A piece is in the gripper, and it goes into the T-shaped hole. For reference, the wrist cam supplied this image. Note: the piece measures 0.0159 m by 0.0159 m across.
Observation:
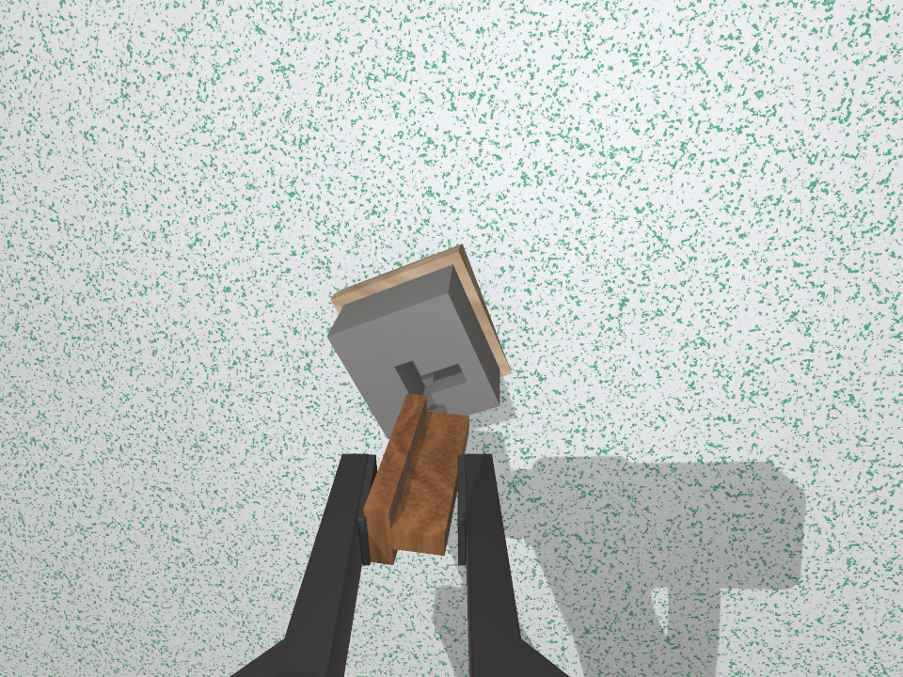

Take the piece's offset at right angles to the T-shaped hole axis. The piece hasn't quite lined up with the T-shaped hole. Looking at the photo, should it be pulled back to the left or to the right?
It should be pulled back to the left.
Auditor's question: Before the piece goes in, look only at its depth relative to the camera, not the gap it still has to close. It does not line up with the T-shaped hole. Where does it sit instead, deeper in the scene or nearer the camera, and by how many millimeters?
Deeper in the scene, 5 mm
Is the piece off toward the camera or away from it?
away
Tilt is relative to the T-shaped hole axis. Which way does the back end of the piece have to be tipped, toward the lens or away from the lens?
Toward the lens
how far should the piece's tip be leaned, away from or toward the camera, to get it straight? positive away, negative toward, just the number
+3°
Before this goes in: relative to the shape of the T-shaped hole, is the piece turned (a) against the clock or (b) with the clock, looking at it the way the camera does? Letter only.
b
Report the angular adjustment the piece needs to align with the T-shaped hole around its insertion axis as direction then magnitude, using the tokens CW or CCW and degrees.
CCW 23
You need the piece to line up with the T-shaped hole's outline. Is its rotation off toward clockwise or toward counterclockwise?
It's off toward clockwise.
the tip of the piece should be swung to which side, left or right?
left
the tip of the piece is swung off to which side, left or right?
right
